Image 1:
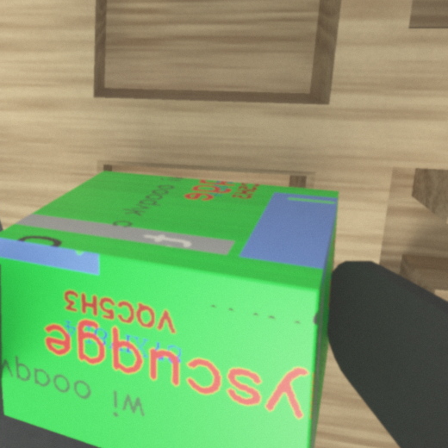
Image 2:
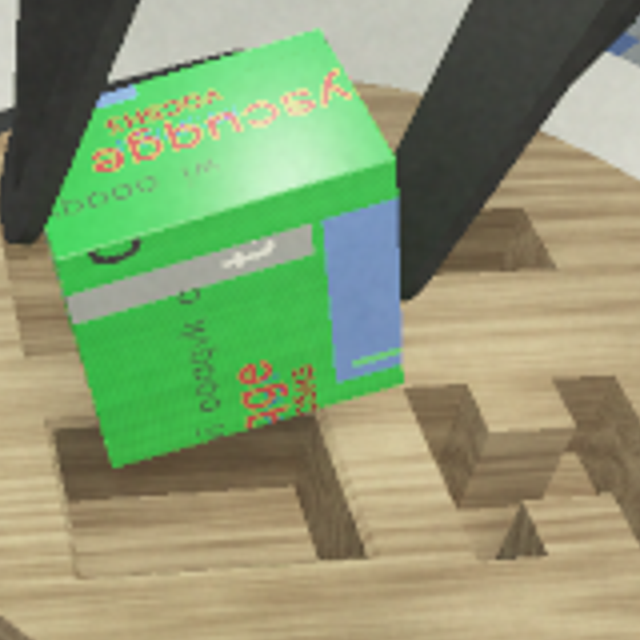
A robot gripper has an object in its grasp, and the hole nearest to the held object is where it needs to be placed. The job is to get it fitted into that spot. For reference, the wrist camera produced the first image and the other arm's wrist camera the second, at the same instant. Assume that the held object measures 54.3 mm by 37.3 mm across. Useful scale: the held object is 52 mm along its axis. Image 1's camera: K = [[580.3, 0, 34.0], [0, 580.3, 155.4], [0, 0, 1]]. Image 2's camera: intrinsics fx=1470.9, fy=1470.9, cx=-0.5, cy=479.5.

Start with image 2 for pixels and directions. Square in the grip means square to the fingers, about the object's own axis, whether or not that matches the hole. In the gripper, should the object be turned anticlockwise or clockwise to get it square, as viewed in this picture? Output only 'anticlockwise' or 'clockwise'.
clockwise
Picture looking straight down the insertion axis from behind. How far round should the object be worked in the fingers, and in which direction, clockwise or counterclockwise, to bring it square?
3.2° clockwise
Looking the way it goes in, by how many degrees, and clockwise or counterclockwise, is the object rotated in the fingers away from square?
It's rotated 3.2° counterclockwise away from square.
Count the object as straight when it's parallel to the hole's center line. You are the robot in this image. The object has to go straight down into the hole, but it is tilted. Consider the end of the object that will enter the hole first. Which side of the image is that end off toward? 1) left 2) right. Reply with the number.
2
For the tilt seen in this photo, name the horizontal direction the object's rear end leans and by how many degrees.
Left, 14.3°
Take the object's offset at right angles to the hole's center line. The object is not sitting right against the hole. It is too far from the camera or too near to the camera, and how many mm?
Too far from the camera, by 6.8 mm.
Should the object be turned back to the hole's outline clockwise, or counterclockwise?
clockwise
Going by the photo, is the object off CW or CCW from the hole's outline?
It's off 2.8° CCW.
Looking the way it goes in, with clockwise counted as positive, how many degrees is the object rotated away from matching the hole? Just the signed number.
-2.8
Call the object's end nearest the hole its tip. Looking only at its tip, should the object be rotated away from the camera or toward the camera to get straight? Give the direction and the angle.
Toward the camera, 6.5°
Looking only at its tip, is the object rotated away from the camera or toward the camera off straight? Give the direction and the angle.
Away from the camera, 6.5°
